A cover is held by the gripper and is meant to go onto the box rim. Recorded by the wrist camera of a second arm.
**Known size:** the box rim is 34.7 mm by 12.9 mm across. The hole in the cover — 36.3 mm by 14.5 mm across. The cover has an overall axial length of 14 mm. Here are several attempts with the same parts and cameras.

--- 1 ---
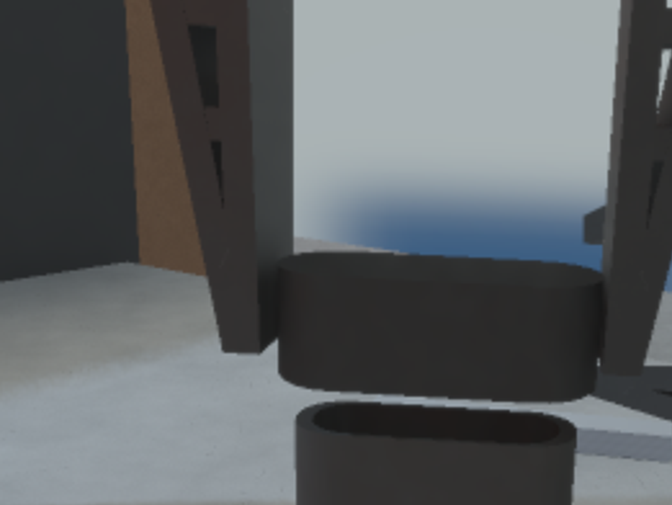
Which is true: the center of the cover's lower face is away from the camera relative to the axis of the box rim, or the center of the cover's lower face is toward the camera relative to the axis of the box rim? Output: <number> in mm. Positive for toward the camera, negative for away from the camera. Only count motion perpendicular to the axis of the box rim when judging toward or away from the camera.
0.0
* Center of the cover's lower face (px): [437, 377]
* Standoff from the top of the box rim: 5.8 mm

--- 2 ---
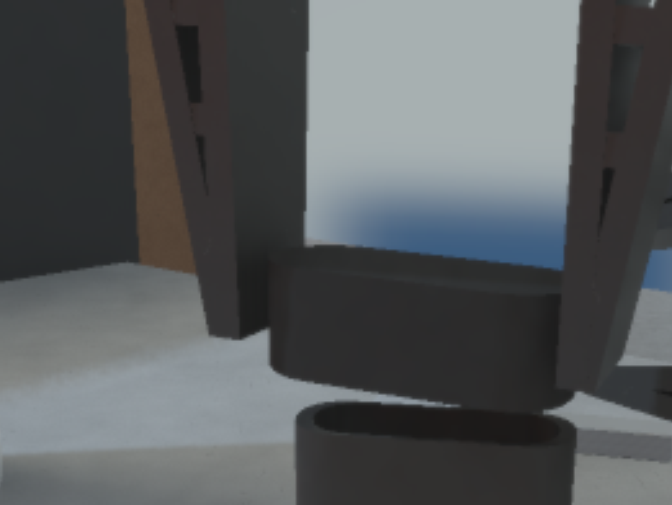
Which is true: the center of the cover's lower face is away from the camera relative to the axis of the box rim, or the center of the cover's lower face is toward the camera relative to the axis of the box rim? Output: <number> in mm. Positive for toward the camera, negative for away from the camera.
-0.2
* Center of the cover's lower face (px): [419, 376]
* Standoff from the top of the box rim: 5.8 mm

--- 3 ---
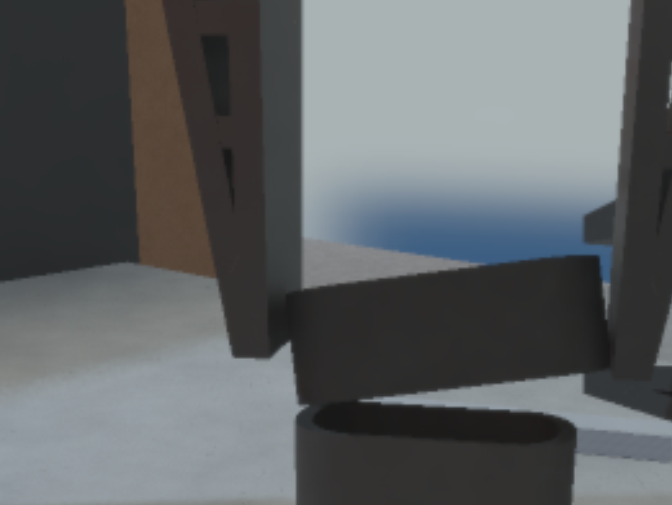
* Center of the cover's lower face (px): [455, 387]
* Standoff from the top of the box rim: 4.7 mm

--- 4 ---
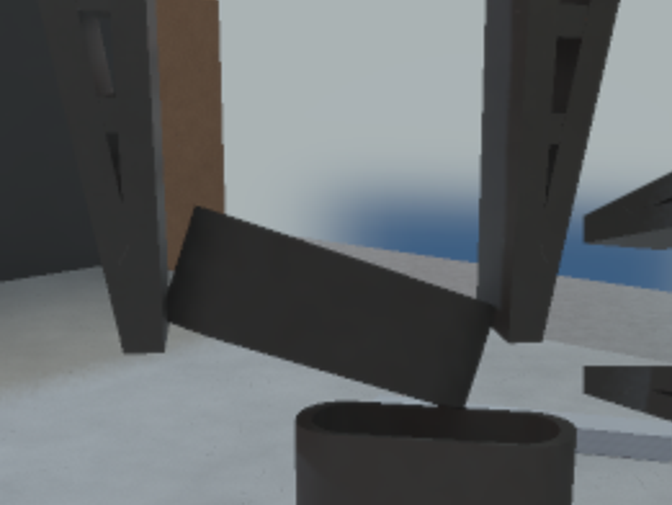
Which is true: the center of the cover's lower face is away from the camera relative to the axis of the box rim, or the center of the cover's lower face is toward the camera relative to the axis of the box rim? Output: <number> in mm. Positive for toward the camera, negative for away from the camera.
-3.0
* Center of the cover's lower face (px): [317, 363]
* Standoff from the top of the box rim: 6.6 mm

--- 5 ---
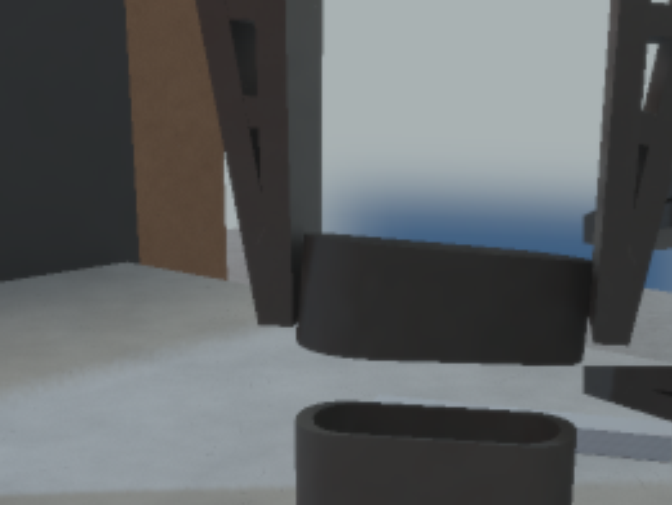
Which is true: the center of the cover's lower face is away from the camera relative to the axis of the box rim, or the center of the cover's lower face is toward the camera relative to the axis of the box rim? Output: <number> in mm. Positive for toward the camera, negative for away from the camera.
-8.5
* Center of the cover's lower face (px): [444, 351]
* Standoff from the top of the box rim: 6.8 mm

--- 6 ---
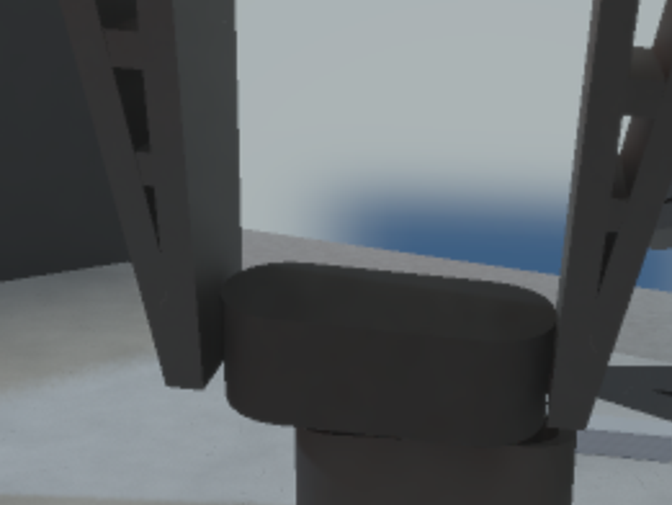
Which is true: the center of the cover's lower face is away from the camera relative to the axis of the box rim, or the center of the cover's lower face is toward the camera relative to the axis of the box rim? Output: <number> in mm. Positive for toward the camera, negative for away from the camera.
1.0
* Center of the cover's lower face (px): [386, 401]
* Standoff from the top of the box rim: 3.0 mm

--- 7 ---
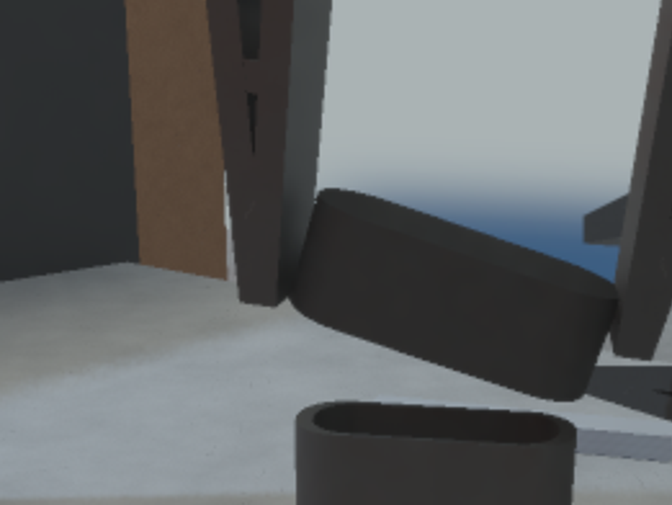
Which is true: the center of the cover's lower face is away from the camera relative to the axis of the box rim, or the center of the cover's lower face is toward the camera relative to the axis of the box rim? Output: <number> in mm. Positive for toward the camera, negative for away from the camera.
-3.8
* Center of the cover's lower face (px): [438, 344]
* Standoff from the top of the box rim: 9.0 mm

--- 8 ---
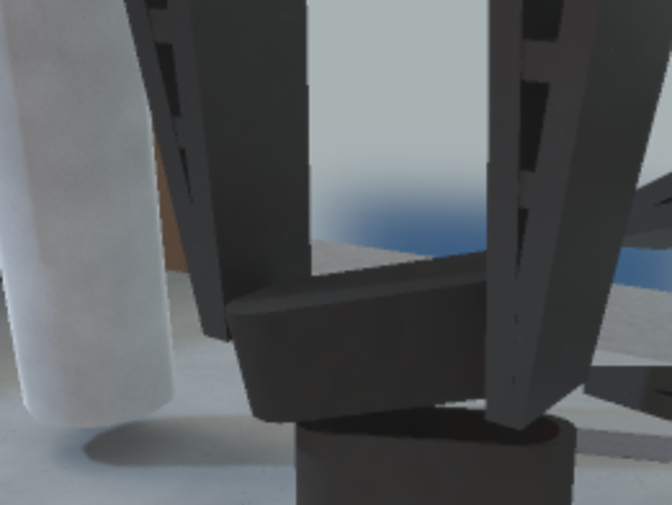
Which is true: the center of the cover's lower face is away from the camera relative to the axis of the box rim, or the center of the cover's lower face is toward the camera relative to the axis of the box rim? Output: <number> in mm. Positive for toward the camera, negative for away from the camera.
-0.5
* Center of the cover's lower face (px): [404, 386]
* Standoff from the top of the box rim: 4.4 mm
